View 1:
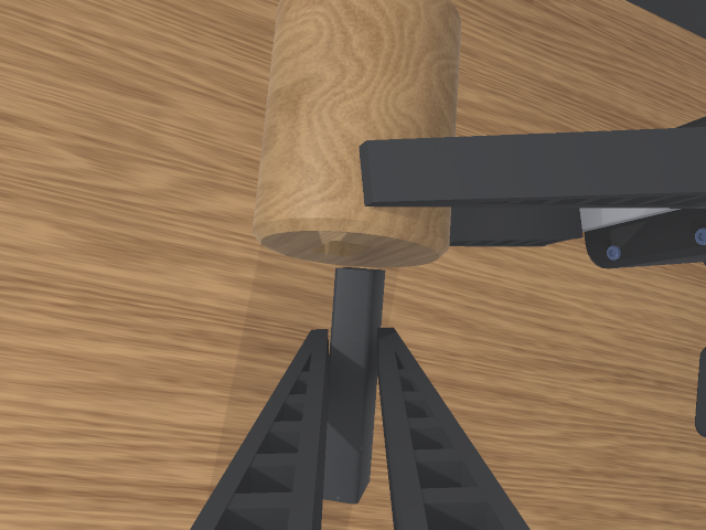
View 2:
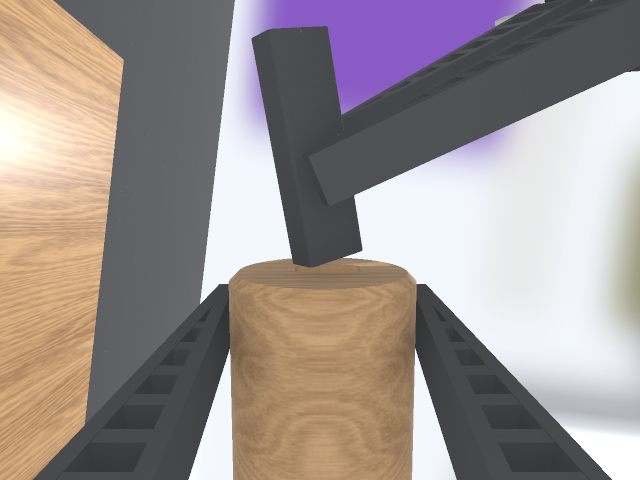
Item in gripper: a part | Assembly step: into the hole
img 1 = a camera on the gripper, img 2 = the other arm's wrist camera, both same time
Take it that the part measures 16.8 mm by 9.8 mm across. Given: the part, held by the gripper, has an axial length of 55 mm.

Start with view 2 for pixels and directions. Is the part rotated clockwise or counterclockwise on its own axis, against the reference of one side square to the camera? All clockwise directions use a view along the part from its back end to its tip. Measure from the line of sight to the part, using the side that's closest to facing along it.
counterclockwise
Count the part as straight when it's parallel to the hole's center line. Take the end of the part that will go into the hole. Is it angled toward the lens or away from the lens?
Away from the lens
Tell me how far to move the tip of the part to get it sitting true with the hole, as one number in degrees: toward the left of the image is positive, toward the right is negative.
10°
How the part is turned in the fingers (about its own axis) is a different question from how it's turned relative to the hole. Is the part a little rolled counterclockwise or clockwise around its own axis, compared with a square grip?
counterclockwise
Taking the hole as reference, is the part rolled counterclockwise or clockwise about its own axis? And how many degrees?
34° counterclockwise
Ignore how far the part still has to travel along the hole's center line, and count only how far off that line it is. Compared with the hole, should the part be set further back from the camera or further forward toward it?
Further back
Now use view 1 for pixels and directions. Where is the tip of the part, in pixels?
(361, 268)
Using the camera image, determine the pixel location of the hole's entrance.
(340, 249)
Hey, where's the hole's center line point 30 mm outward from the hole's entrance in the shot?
(329, 372)
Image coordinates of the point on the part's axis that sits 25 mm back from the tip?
(354, 368)
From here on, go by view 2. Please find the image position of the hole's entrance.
(327, 268)
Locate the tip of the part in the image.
(328, 256)
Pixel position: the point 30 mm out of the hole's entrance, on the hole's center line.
(327, 156)
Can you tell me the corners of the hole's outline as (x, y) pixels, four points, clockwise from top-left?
(295, 265), (359, 265), (362, 272), (293, 272)
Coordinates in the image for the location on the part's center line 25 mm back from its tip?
(311, 160)
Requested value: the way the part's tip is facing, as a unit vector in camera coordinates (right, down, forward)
[0.17, 0.96, 0.20]
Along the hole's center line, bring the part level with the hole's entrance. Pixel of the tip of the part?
(328, 272)
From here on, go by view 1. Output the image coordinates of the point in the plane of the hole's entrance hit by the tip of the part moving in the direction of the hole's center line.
(362, 252)
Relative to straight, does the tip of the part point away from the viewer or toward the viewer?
toward
